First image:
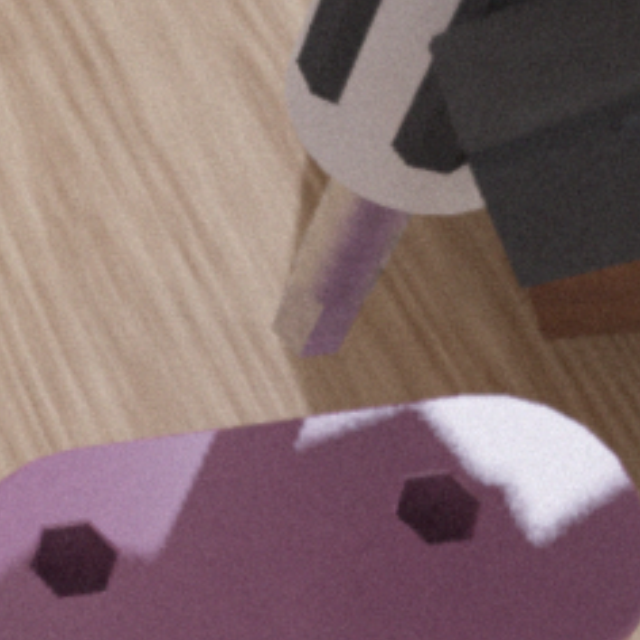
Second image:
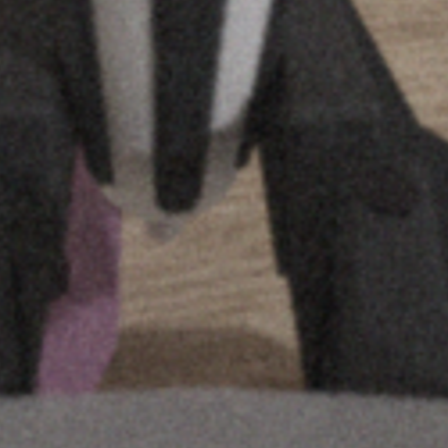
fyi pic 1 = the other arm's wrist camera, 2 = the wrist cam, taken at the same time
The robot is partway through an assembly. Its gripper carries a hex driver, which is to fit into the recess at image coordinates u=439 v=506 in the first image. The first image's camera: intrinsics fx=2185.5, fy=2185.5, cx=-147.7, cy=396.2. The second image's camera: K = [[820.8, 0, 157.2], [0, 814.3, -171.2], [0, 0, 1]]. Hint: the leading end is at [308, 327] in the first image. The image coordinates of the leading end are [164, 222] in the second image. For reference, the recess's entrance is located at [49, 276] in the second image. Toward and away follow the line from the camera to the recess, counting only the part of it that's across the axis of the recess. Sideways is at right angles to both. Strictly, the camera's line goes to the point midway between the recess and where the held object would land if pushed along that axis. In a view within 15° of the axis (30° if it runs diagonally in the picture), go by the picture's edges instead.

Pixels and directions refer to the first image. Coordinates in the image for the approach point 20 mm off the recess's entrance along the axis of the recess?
[500, 377]
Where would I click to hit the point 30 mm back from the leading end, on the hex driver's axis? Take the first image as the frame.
[397, 143]
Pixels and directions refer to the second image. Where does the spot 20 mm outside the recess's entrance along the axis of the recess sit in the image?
[53, 241]
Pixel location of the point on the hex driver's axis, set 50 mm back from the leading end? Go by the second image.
[166, 95]
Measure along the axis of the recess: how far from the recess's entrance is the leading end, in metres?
0.004 m
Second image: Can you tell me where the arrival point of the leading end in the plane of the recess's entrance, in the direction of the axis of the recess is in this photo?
[160, 229]
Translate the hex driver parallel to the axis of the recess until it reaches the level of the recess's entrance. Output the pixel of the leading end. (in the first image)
[299, 352]
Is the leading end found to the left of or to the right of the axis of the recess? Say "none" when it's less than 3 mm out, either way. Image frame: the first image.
left
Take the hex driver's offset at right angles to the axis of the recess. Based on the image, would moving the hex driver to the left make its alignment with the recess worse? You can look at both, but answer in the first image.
Yes
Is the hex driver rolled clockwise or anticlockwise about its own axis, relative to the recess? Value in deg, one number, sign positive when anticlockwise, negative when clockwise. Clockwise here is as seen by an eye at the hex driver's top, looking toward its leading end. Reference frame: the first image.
0
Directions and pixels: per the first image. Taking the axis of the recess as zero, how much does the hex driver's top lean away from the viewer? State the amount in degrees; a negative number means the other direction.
-6
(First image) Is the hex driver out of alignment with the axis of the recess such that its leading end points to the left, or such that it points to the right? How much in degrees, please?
left, 4 deg
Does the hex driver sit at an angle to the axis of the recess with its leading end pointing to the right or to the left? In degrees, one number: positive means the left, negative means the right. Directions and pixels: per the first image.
4
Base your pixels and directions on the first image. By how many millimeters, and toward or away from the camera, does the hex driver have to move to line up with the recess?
10 mm toward the camera.
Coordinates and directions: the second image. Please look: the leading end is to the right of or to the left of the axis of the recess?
right
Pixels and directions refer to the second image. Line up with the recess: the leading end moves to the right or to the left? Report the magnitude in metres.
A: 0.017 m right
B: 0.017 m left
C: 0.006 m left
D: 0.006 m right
B
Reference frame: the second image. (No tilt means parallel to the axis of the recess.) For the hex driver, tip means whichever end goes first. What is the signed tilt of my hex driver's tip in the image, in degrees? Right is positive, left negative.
7°
